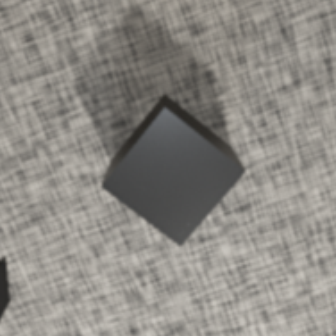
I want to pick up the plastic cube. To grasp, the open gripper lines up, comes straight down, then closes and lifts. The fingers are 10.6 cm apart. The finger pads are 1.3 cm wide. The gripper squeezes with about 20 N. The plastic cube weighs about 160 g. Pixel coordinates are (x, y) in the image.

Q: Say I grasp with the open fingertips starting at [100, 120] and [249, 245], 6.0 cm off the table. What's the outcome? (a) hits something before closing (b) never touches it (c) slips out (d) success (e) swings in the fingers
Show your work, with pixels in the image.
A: Way in: clear.
Between the pads: nothing. They close 0.4 cm short of it.
Answer: b
